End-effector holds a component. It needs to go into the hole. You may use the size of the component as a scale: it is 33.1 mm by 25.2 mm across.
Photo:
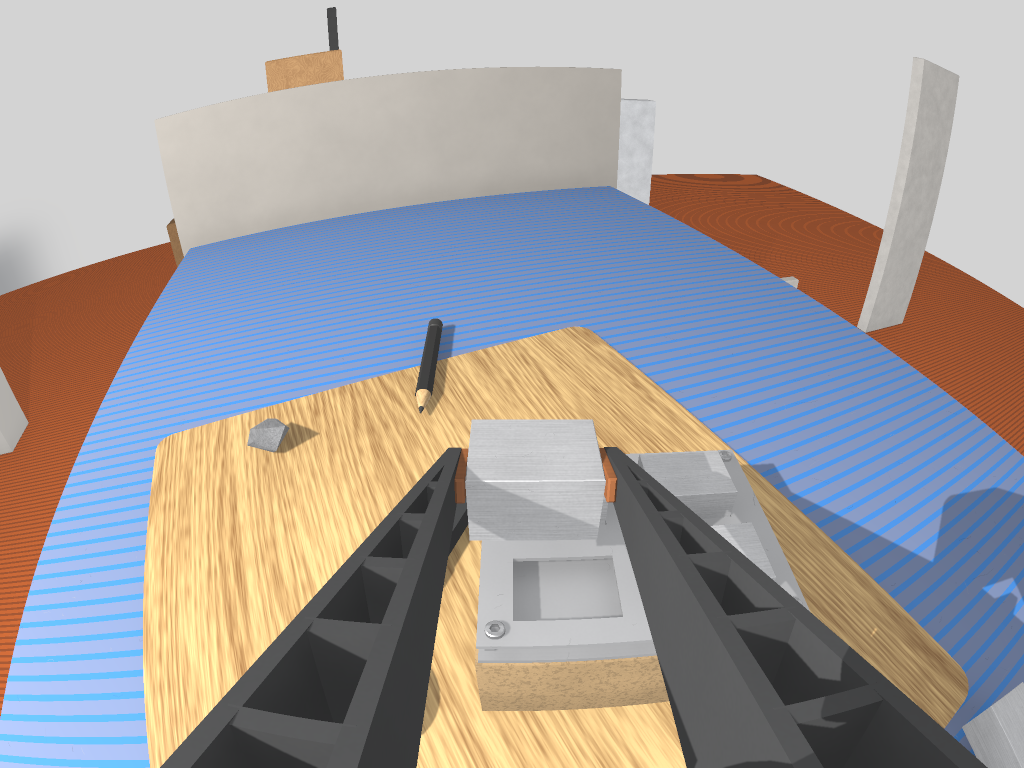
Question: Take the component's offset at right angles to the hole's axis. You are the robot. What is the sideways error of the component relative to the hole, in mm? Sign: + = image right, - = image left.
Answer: -11.2 mm
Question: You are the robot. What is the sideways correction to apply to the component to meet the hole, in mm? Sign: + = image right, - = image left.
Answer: +11.2 mm
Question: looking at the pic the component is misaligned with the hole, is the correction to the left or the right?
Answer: to the right
